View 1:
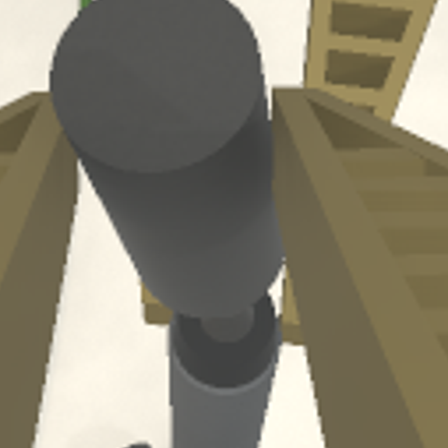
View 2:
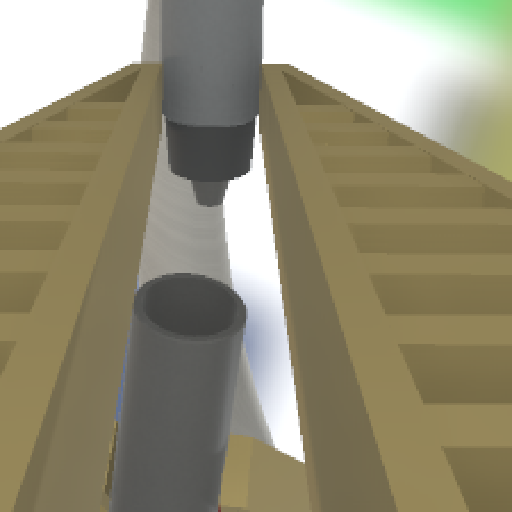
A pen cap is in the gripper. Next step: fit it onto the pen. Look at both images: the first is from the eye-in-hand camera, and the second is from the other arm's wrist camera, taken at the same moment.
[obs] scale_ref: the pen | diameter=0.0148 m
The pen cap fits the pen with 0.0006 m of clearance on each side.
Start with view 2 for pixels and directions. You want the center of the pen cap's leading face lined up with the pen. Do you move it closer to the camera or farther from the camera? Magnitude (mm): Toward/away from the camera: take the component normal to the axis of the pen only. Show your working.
View 2: leading end at (190, 304), pen at (209, 200)
View 1: leading end at (209, 239), pen at (228, 301)
Let g be the gap along the axis, d the offset away from view 2's camera, and s the offset to the right in view 2
s ≈ -3.0 mm
In view 2 it looks 16.5 mm out along the axis: 0.92 g - 0.4 d = 16.5
In view 1 it looks 6.8 mm out along the axis: 0.31 g - 0.95 d - 0.04 s = 6.8
Solving: g = 17.3 mm, d = -1.4 mm
=> 1.4 mm farther
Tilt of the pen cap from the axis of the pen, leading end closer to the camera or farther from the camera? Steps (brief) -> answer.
Leading end at (190, 304)
30 mm back along its center line: (169, 460)
If it were straight, that would be at (188, 470)
The difference has a component of 8.2 px farther from the camera
At about 4.36 px/mm, that's 8.2 / 4.36 = 1.9 mm
Its back end leans asin(1.9 / 30) = 4° that way, so its leading end points closer to the camera
=> closer
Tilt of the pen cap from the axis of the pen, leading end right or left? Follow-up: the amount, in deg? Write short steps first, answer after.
Leading end at (190, 304)
30 mm back along its center line: (169, 460)
If it were straight, that would be at (188, 470)
The difference has a component of 19.4 px left
At about 5.87 px/mm, that's 19.4 / 5.87 = 3.3 mm
Its back end leans asin(3.3 / 30) = 6° that way, so its leading end points right
=> 6 deg right
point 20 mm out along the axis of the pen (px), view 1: (233, 247)
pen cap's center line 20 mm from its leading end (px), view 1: (190, 181)
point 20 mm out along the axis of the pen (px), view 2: (208, 315)
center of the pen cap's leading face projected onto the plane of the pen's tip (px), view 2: (191, 204)
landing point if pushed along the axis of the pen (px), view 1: (207, 287)
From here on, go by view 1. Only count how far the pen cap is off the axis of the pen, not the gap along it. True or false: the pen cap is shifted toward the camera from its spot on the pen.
False
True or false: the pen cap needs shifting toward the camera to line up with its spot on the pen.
True
